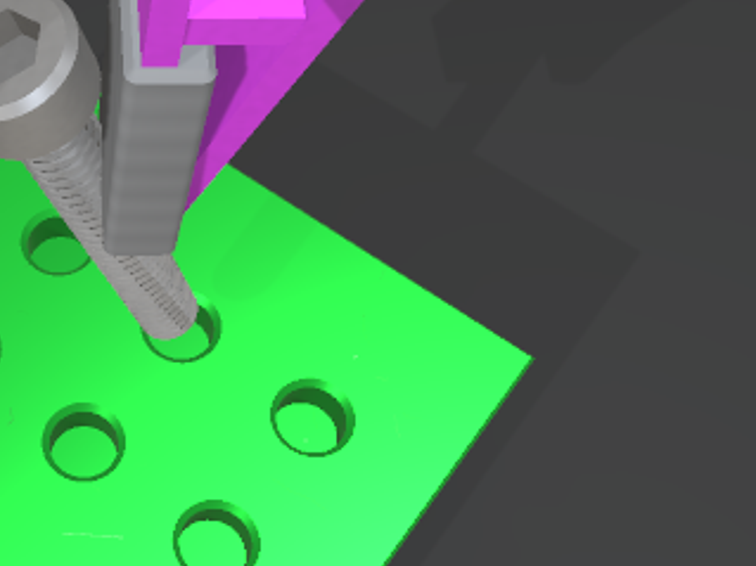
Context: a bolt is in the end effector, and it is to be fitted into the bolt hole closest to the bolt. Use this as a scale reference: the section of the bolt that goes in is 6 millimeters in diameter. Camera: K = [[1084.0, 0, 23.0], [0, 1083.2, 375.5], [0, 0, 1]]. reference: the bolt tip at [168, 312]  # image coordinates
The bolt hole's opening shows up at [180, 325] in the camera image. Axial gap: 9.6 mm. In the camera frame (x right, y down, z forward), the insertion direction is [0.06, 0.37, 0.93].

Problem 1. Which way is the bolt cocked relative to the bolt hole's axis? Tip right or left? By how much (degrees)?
Right, 16 degrees

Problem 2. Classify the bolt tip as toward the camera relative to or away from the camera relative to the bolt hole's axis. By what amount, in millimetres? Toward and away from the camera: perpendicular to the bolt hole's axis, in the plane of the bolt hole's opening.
Toward, 3.3 mm

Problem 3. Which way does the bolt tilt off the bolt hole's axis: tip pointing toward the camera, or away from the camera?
Away

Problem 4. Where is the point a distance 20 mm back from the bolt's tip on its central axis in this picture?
[111, 222]

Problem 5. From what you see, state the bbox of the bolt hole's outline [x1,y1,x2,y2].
[147, 295, 214, 356]

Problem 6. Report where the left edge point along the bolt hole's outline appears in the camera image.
[147, 320]

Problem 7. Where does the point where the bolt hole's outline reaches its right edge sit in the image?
[214, 331]

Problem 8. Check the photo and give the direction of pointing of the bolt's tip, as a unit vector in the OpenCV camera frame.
[0.34, 0.30, 0.89]

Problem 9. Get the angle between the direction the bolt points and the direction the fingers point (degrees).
20 degrees

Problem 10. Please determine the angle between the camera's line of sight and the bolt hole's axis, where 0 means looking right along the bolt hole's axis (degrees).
25 degrees

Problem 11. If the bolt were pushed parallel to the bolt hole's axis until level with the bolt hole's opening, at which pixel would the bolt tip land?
[162, 351]

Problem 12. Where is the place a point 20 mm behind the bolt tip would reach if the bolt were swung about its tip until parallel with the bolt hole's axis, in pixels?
[185, 203]
